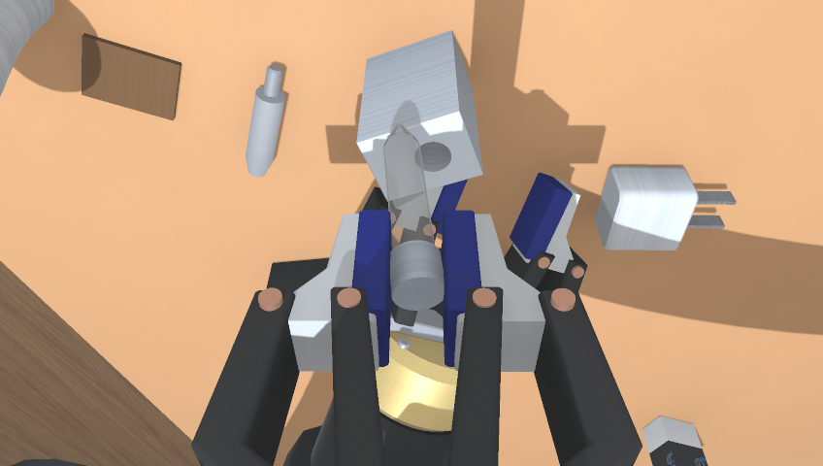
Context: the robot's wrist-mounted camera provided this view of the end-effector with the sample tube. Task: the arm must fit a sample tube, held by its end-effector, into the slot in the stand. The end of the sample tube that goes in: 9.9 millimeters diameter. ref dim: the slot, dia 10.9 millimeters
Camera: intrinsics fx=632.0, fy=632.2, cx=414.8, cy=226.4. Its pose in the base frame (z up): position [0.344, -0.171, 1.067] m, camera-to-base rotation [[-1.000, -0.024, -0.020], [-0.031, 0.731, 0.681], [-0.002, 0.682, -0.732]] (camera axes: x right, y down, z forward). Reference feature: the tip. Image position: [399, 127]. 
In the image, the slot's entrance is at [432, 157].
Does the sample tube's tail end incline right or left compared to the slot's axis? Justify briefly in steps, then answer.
Tip at [399, 127]
50 mm back along its center line: [415, 266]
If it were straight, that would be at [394, 256]
The difference has a component of 21.2 px right
At about 4.51 px/mm, that's 21.2 / 4.51 = 4.7 mm
Its tail end leans asin(4.7 / 50) = 5° that way, so its tip points left
So: right
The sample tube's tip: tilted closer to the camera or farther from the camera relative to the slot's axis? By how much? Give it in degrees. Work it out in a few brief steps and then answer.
Tip at [399, 127]
50 mm back along its center line: [415, 266]
If it were straight, that would be at [394, 256]
The difference has a component of 11.5 px farther from the camera
At about 3.13 px/mm, that's 11.5 / 3.13 = 3.7 mm
Its tail end leans asin(3.7 / 50) = 4° that way, so its tip points closer to the camera
So: closer, 4°
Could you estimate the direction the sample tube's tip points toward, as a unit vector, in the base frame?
[0.10, -0.07, -0.99]
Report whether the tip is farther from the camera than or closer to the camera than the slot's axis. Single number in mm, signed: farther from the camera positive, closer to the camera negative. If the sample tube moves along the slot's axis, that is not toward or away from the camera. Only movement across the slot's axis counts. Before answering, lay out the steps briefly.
Tip at [399, 127], slot at [432, 157]
Gap along the axis ≈ 2.2 mm
Pushed straight in, it lands at [399, 122]
Its miss has a component of 34.1 px closer to the camera
Scale that way ≈ 2.88 px/mm
Offset = 34.1 / 2.88 = 11.8 mm
So: -11.8
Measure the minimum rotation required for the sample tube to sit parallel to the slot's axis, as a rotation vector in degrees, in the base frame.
[4, 6, 0]
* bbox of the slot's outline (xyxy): [414, 141, 451, 171]
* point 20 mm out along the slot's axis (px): [434, 201]
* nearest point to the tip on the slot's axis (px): [433, 161]
